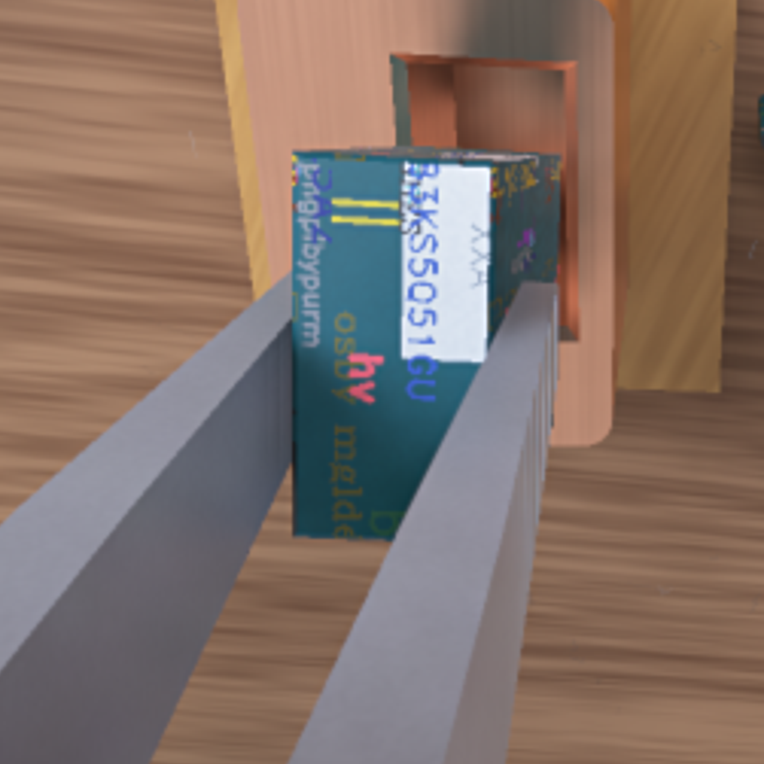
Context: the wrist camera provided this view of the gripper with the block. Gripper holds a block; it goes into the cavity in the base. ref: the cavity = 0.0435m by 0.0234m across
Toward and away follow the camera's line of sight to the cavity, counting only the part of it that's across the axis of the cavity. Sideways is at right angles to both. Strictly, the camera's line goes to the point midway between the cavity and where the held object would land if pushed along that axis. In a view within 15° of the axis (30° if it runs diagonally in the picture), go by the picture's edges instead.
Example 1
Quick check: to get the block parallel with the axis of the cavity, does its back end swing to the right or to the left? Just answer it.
Right
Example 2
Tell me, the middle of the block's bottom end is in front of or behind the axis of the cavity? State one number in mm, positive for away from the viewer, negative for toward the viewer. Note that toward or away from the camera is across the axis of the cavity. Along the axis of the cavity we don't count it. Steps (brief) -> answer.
Leading end at (487, 288), cavity at (489, 206)
Gap along the axis ≈ 14.4 mm
Pushed straight in, it lands at (499, 246)
Its miss has a component of 35.9 px away from the viewer
Scale that way ≈ 5.73 px/mm
Offset = 35.9 / 5.73 = 6.3 mm
Answer: 6.3
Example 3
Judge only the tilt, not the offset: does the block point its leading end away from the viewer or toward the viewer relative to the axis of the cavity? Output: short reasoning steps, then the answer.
Leading end at (487, 288)
50 mm back along its center line: (428, 328)
If it were straight, that would be at (435, 472)
The difference has a component of 121.4 px toward the viewer
At about 6.95 px/mm, that's 121.4 / 6.95 = 17.5 mm
Its back end leans asin(17.5 / 50) = 20° that way, so its leading end points away from the viewer
Answer: Away
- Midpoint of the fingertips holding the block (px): (434, 312)
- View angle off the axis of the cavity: 25°
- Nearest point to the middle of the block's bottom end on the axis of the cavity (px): (477, 246)
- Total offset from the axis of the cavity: 7.0 mm
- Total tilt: 22°
